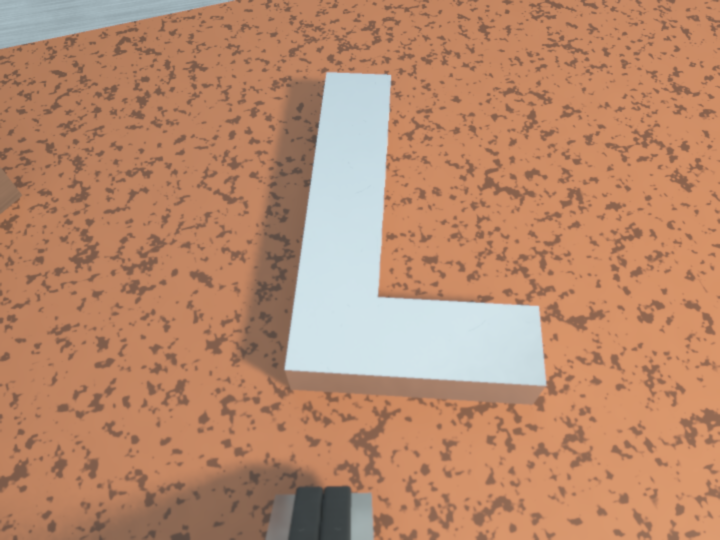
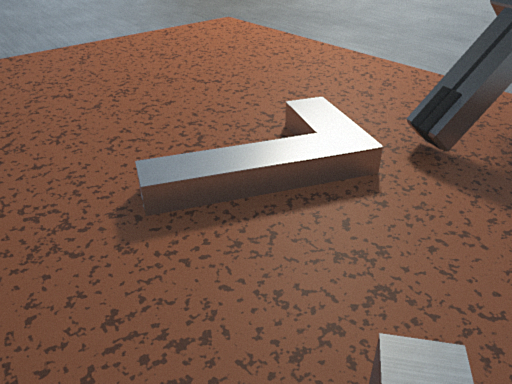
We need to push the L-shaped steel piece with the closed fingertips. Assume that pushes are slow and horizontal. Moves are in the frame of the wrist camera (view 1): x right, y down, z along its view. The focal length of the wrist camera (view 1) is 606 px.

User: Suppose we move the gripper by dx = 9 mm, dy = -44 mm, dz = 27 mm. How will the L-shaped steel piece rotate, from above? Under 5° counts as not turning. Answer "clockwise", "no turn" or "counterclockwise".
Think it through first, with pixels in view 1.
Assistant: The push goes from (324, 520) to (358, 336).
In view 1, it goes mostly up.
The center of mass is at (374, 249).
The push's line passes through the center of mass.
Pushing up, through the center of mass, slides it with almost no turn.
Answer: no turn
